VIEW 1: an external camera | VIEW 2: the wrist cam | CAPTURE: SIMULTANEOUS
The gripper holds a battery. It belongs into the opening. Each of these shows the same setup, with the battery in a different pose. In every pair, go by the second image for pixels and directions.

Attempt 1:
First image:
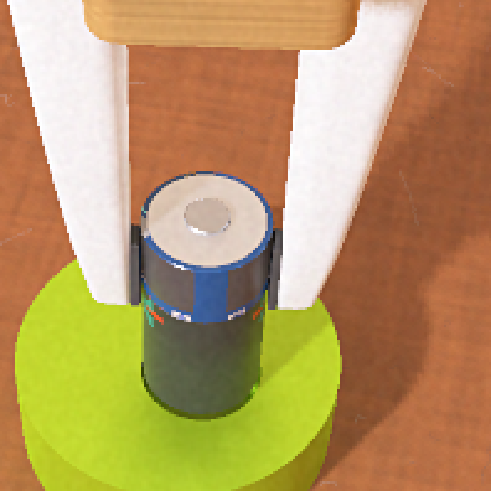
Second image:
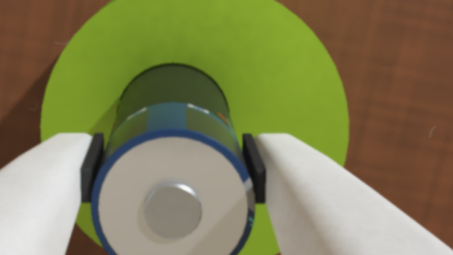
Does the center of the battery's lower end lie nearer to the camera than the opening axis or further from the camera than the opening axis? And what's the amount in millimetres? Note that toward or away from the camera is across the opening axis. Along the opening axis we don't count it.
0.0 mm
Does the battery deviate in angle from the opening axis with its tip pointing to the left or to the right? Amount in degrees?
0°
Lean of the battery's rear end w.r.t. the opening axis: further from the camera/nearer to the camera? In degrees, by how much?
0°
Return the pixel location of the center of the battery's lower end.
[172, 120]
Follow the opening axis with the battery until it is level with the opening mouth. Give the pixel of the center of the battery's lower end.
[172, 118]

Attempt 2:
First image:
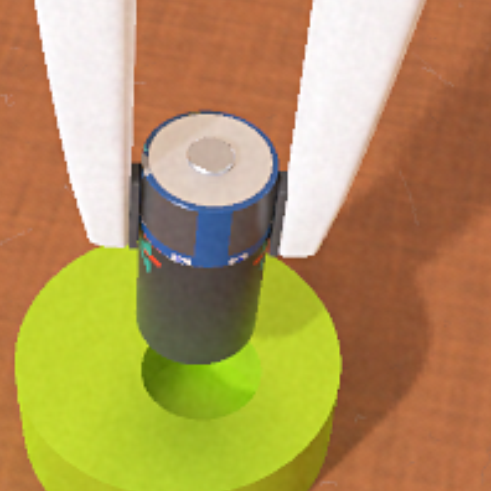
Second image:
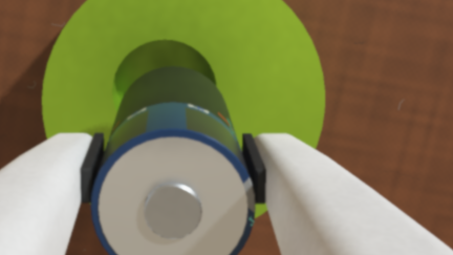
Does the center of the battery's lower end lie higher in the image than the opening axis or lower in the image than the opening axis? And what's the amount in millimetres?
Lower, 3.3 mm
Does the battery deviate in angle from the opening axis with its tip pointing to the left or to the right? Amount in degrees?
Right, 2°
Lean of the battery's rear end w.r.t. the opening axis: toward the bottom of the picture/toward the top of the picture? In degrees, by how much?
0°
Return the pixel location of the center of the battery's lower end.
[172, 120]
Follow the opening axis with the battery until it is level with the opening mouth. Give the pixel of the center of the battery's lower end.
[170, 103]

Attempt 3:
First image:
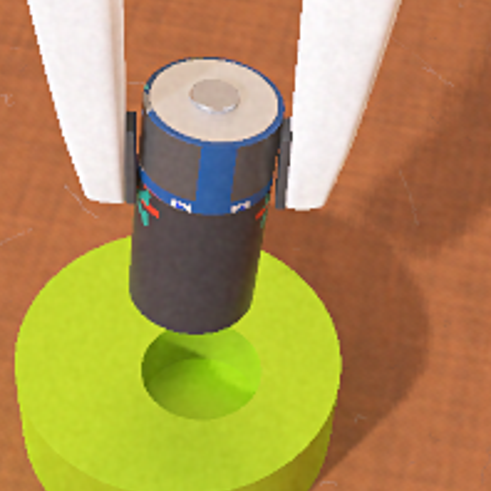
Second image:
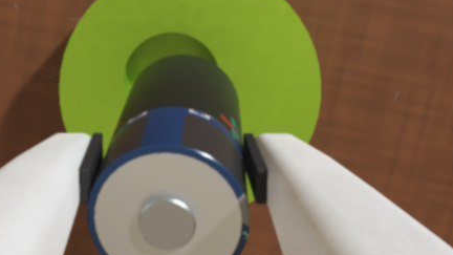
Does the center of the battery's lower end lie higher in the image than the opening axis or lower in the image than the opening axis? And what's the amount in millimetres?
Lower, 0.1 mm
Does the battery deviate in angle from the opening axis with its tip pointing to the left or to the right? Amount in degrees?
Right, 4°
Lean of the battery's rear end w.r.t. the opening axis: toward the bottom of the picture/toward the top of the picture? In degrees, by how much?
Down, 6°
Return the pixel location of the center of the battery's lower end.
[183, 107]
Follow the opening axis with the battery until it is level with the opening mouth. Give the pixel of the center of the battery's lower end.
[181, 80]

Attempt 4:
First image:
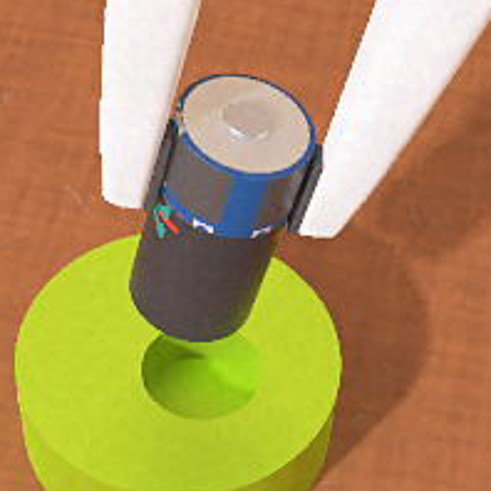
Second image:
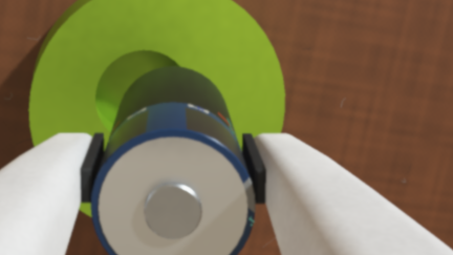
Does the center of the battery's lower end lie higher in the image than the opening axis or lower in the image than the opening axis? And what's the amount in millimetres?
Higher, 1.5 mm
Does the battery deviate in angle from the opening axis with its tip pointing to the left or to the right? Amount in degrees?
Right, 11°
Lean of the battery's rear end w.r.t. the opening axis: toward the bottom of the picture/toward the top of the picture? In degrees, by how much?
Down, 1°
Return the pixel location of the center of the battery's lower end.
[172, 120]
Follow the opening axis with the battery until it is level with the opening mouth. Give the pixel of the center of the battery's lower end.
[153, 91]

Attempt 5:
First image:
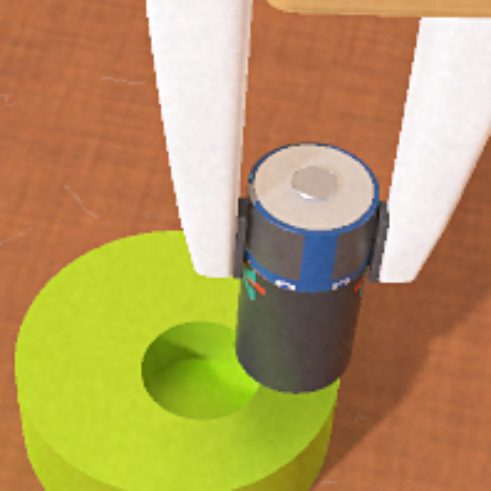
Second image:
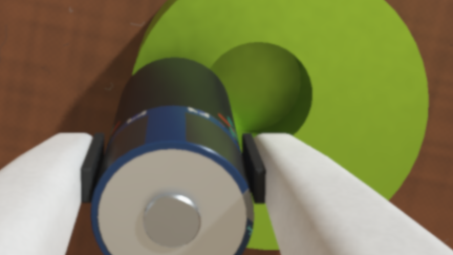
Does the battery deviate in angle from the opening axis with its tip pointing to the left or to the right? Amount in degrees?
Right, 1°
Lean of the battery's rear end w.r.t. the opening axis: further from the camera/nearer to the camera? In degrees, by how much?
Further, 3°
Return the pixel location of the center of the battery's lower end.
[174, 110]
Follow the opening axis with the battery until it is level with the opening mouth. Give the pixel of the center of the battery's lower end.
[174, 102]
